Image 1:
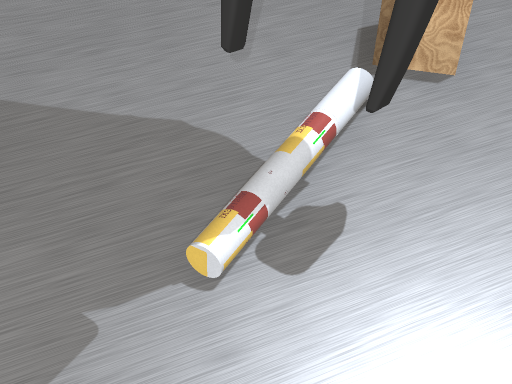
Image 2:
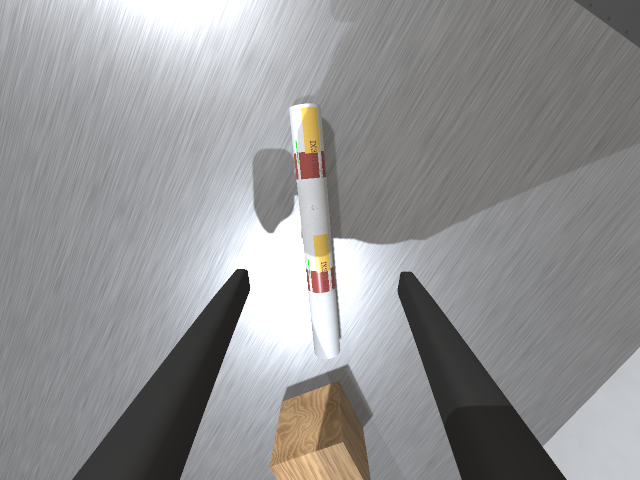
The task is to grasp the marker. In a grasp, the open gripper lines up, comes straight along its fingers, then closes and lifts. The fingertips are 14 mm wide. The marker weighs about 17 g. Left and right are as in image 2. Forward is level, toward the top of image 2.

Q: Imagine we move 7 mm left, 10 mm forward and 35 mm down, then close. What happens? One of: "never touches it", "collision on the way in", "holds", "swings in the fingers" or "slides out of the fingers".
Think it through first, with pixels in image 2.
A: Open fingertips: (252, 238) and (371, 239)
Their height above the table: 10 mm
Way in: clear.
The fingers overlap it by 8 mm from their tips.
Width at the pads: 15 mm
Once gripped, the pads press on it about 15° from head-on.
Weight: about 17 g
Center of mass: (317, 242)
The pads can hold that.
Answer: holds

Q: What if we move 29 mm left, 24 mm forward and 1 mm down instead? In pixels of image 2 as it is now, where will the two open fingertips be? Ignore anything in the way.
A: (179, 225) and (334, 227)

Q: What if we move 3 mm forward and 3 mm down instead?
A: (250, 270) and (397, 273)
